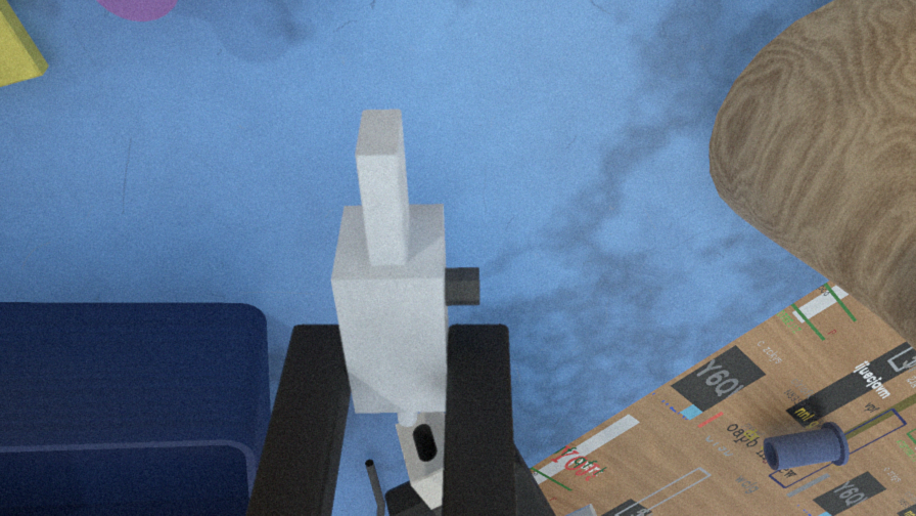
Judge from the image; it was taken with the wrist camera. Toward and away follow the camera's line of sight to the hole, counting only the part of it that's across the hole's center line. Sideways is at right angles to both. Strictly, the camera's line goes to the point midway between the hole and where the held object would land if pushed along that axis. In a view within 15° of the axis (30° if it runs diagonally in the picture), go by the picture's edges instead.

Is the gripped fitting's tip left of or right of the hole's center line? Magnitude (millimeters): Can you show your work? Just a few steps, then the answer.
Tip at (408, 408), hole at (424, 442)
Gap along the axis ≈ 14.5 mm
Pushed straight in, it lands at (431, 440)
Its miss has a component of 6.4 px right
Scale that way ≈ 4.29 px/mm
Offset = 6.4 / 4.29 = 1.5 mm
Answer: right, 1.5 mm

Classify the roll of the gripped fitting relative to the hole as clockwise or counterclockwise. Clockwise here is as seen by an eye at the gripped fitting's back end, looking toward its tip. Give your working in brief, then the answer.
Across its tip, its midline runs from (399, 409) to (417, 408)
Matched to the hole, that would run from (399, 411) to (417, 406)
So it's rolled about 15° clockwise
Answer: clockwise

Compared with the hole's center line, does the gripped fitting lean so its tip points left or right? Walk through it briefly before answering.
Tip at (408, 408)
50 mm back along its center line: (390, 237)
If it were straight, that would be at (302, 263)
The difference has a component of 86.1 px right
At about 5.66 px/mm, that's 86.1 / 5.66 = 15.2 mm
Its back end leans asin(15.2 / 50) = 18° that way, so its tip points left
Answer: left

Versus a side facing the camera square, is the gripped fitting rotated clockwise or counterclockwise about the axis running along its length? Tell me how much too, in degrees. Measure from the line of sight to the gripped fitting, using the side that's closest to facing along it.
clockwise, 7°

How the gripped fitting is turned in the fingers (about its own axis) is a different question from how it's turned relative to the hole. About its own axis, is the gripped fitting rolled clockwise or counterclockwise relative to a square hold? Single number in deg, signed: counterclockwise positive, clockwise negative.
1

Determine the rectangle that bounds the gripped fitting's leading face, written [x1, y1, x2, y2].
[398, 392, 417, 426]

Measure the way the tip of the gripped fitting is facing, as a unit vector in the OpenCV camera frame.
[0.02, 0.75, 0.66]

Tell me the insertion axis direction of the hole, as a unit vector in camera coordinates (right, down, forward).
[0.33, 0.65, 0.68]
